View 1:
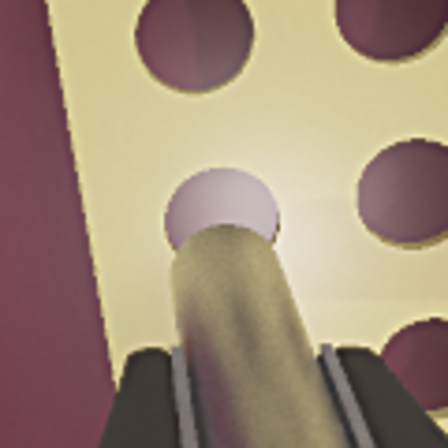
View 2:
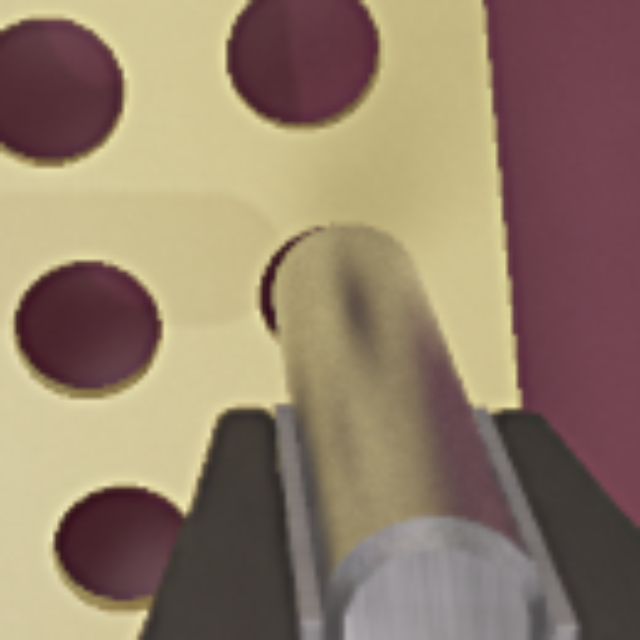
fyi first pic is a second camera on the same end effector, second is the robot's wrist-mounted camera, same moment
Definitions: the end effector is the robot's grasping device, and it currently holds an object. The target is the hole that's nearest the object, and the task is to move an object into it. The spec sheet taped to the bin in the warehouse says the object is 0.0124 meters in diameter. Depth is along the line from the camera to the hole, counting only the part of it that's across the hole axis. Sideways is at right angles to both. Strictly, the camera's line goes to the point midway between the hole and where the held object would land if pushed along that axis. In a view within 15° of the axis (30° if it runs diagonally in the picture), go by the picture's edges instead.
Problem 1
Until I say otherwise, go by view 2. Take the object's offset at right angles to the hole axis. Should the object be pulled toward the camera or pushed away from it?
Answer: pushed
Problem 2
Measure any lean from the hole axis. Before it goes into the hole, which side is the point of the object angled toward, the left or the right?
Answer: It's angled toward the right.
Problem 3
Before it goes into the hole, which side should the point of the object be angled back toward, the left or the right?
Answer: It should be angled back toward the left.
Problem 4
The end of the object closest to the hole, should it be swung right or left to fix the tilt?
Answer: It should be swung left.
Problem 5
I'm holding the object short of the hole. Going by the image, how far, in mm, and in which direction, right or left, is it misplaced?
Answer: 1.3 mm, right
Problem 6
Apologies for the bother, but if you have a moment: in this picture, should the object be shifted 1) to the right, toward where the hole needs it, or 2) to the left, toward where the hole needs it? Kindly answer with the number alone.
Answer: 2
